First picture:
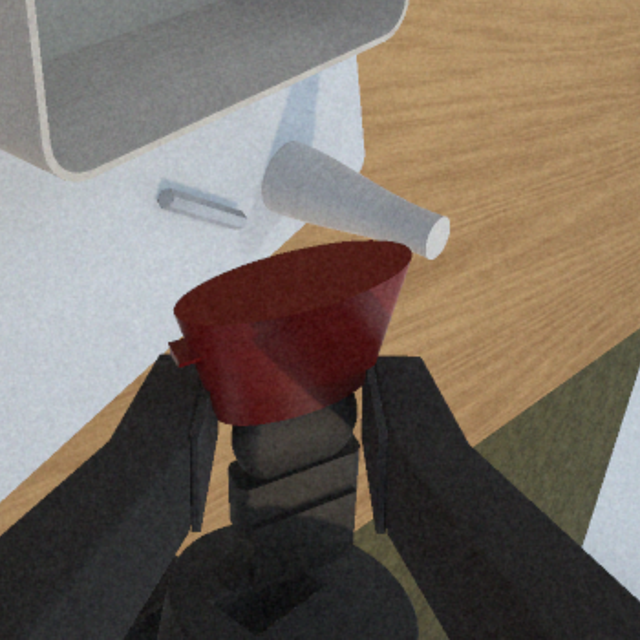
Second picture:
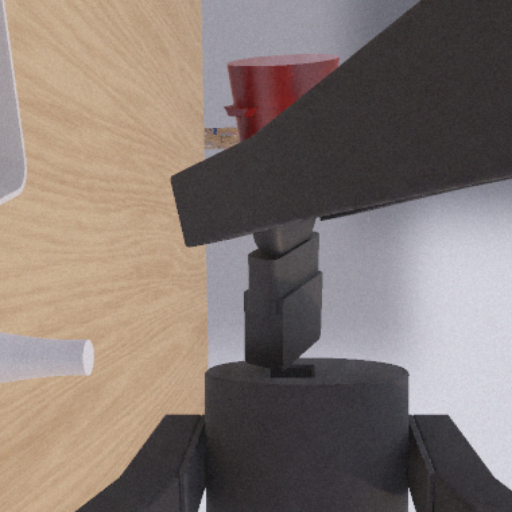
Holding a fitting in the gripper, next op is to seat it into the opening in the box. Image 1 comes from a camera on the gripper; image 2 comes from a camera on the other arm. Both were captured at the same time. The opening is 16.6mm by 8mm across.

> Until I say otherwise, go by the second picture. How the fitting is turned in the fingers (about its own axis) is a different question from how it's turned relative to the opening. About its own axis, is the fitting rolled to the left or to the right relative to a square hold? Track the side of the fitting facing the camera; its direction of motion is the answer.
Right
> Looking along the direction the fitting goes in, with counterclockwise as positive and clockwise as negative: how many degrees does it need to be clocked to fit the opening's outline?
25.5°
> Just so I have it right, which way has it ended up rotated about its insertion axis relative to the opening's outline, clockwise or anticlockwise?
Clockwise
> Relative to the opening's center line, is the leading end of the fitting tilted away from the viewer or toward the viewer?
Away
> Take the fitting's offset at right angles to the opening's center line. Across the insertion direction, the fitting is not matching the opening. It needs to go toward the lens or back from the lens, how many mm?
Toward the lens, 6 mm.
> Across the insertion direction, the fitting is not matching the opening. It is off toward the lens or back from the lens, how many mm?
Back from the lens, 6 mm.
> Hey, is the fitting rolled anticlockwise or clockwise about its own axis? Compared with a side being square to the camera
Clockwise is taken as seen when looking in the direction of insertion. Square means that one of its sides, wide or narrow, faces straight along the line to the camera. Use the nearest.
Clockwise
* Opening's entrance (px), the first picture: [270, 591]
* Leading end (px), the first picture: [293, 554]
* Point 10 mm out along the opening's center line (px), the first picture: [284, 534]
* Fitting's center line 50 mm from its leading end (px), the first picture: [297, 295]
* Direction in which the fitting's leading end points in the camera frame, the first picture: [-0.02, 0.84, 0.54]
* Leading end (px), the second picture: [284, 350]
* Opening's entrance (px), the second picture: [289, 370]
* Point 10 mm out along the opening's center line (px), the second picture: [289, 316]
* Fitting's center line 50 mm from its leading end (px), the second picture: [287, 74]
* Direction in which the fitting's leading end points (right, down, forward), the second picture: [-0.02, 0.92, 0.40]
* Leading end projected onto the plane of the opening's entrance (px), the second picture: [284, 366]
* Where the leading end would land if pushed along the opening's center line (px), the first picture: [289, 570]
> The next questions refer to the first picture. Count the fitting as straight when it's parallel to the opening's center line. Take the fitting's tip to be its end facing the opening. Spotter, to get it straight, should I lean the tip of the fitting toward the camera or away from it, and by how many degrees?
Toward the camera, 17.8°
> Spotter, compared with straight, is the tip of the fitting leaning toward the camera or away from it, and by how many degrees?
Away from the camera, 17.8°
